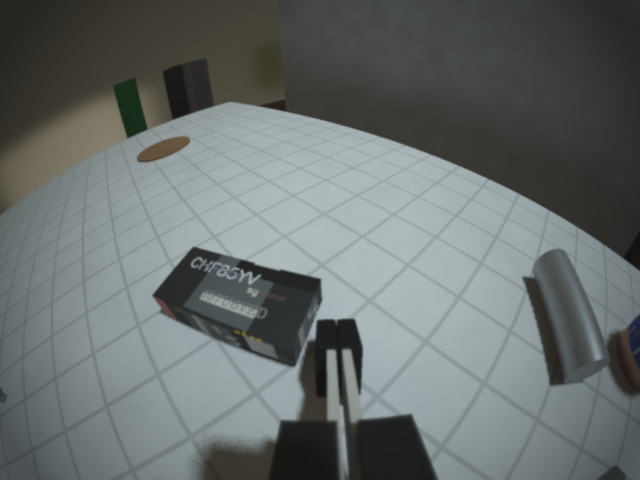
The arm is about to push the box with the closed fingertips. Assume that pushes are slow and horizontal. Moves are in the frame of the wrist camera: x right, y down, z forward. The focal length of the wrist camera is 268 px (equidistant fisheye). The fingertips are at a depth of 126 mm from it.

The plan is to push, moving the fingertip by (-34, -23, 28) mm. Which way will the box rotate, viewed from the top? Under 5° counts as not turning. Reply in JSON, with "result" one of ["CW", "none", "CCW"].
{"result": "CCW"}

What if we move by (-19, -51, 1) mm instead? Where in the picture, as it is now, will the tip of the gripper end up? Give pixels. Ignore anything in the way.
(296, 240)

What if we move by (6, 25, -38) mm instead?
(354, 429)
